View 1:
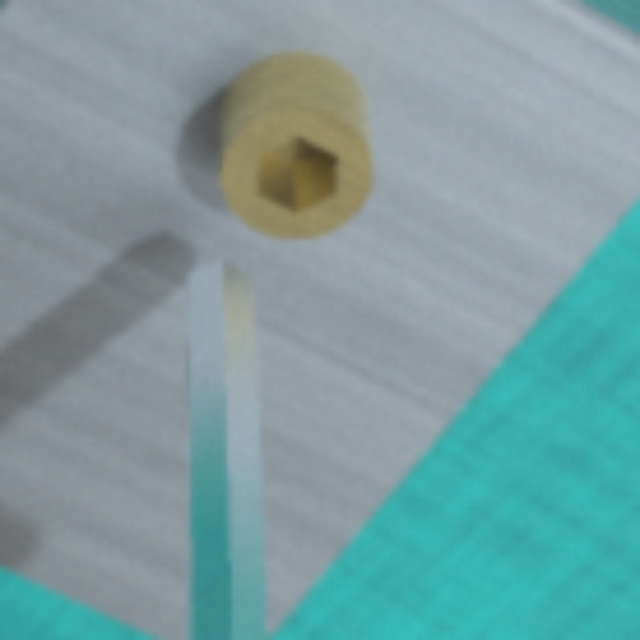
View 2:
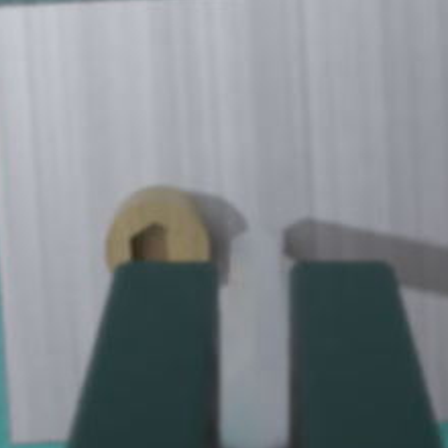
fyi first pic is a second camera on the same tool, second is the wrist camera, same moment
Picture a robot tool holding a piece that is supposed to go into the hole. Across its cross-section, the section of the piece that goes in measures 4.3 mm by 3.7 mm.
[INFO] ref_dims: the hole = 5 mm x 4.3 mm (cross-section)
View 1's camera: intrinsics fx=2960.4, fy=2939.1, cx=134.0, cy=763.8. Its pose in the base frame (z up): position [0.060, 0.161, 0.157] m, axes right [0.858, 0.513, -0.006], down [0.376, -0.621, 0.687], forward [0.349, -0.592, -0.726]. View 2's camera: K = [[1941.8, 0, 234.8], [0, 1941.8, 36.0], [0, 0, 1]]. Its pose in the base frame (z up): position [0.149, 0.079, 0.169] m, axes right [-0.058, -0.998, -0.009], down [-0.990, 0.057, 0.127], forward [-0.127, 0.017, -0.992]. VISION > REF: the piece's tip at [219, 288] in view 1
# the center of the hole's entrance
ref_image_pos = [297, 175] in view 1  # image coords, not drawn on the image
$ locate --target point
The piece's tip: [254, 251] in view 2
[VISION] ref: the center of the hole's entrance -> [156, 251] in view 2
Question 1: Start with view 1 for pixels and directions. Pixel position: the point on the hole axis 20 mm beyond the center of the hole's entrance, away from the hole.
[310, 388]
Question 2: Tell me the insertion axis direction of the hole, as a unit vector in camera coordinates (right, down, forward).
[0.01, -0.69, 0.73]
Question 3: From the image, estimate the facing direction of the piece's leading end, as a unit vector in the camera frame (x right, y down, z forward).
[0.01, -0.69, 0.73]
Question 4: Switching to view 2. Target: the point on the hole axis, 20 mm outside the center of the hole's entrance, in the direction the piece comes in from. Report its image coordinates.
[142, 318]
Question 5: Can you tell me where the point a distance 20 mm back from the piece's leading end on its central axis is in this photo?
[254, 319]
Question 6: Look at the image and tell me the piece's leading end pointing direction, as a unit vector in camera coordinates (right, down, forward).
[0.01, -0.13, 0.99]
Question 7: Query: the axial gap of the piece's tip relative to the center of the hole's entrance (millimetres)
1.2
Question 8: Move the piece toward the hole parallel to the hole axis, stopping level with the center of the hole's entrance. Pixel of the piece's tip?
[254, 248]
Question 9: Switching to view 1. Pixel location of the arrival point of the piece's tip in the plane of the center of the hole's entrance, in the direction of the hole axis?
[218, 276]
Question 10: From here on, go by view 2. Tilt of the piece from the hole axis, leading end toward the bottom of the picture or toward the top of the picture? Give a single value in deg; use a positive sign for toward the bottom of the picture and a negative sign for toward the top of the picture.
0.0
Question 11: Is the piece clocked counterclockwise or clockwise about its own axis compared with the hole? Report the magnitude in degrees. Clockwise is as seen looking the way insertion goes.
3.1° clockwise
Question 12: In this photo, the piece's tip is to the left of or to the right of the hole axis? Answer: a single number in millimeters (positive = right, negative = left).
7.9
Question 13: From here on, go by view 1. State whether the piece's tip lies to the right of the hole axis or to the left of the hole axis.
Left
